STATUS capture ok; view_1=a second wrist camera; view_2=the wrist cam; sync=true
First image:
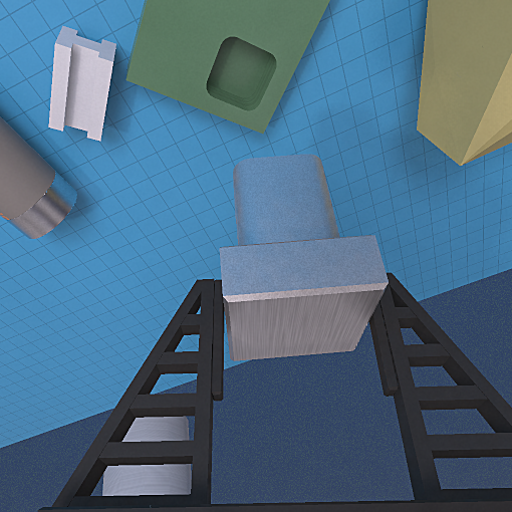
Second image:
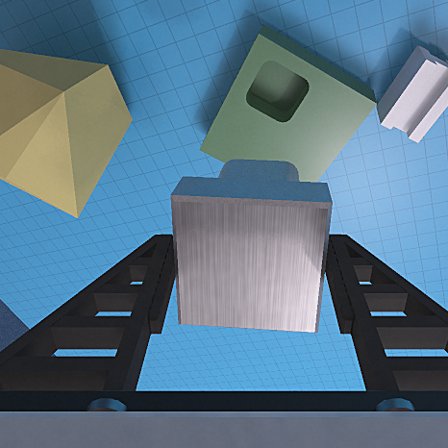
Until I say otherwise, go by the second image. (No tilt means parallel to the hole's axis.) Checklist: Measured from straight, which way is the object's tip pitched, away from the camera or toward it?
The tip is pitched 14° away from the camera.

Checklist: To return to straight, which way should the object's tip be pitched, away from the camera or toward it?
The tip should be pitched 14° toward the camera.

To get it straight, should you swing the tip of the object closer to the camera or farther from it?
closer

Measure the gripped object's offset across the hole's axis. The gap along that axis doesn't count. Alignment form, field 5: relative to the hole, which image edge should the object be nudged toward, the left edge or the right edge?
Left edge

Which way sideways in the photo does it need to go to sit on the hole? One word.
left

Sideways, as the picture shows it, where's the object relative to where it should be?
Too far right

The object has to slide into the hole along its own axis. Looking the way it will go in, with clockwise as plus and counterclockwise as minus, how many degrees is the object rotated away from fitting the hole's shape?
-28°

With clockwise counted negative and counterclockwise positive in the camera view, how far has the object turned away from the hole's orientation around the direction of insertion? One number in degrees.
+28°

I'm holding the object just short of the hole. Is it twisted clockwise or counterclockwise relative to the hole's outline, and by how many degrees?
Counterclockwise, 28 degrees.
